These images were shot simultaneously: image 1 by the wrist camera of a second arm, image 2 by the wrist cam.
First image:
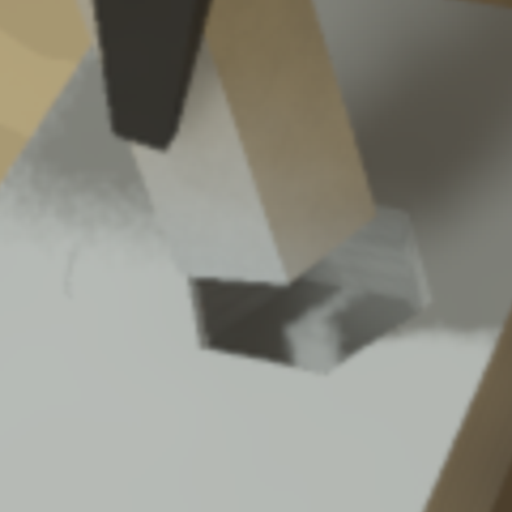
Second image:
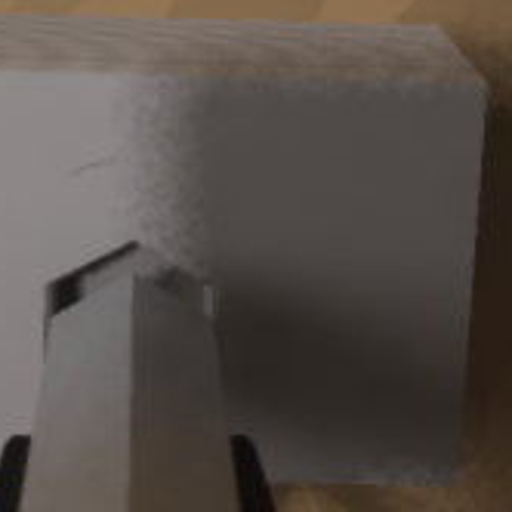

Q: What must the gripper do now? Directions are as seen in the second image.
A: Swing the held workpiece's back end 7° away from the camera, pivoting on its leading end. Move the held workpiece 3 mm away from the camera. Then push it straight in.
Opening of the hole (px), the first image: [306, 278]
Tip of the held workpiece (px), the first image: [269, 207]
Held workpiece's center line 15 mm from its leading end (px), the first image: [225, 76]
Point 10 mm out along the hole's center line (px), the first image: [293, 196]
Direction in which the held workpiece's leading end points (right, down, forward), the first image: [0.14, 0.75, 0.65]
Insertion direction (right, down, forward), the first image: [0.01, 0.74, 0.67]
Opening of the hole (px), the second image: [130, 333]
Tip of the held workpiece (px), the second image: [132, 365]
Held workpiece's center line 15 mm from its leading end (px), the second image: [130, 468]
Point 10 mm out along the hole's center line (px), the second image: [130, 402]
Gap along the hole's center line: 8 mm
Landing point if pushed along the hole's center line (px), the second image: [132, 313]
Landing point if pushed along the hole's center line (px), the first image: [279, 272]

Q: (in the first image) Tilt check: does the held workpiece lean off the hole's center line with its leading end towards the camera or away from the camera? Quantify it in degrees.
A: Towards, 3°

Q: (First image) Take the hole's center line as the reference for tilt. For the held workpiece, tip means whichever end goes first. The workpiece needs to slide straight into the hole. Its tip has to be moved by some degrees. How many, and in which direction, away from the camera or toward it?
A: 3 degrees, away from the camera.

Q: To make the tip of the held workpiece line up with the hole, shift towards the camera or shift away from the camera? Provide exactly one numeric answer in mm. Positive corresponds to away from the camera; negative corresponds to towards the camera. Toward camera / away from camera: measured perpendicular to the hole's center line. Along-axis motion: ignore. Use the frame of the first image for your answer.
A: -1

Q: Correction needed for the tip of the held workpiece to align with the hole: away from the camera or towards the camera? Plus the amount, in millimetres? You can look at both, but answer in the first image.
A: Towards, 1 mm

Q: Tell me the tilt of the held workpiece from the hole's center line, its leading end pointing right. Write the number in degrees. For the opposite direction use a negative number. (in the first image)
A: 7

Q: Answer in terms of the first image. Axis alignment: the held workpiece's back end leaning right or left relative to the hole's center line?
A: Left
